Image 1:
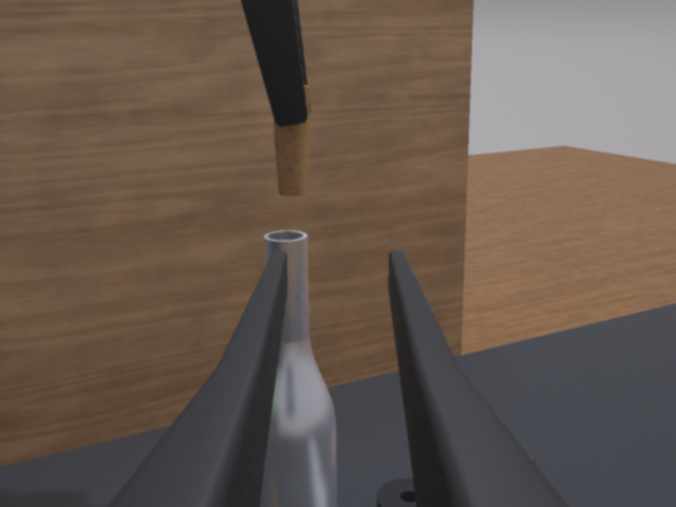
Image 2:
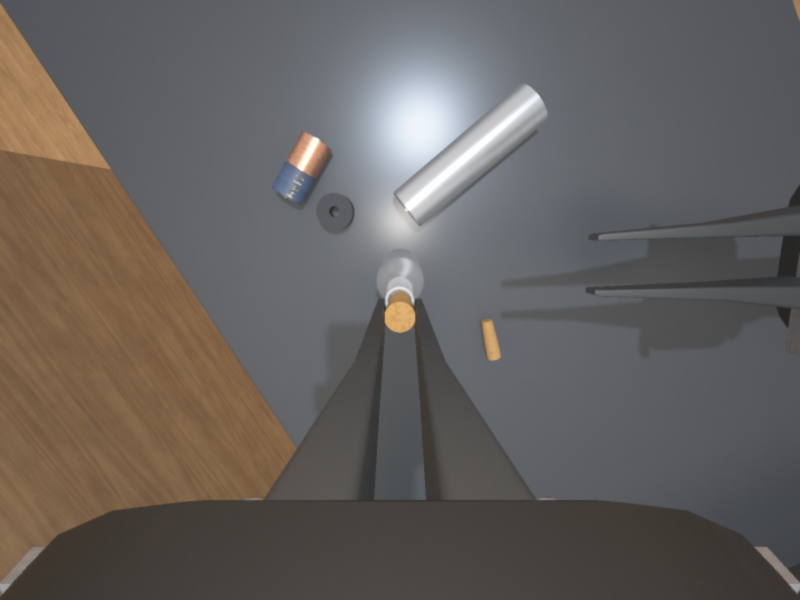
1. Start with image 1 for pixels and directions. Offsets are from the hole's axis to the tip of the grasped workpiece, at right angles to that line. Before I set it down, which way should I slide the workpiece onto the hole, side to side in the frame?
Left
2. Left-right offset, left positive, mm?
-2.8 mm
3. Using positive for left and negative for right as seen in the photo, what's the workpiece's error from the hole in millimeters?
-2.8 mm
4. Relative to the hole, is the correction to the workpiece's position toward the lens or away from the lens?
Away from the lens
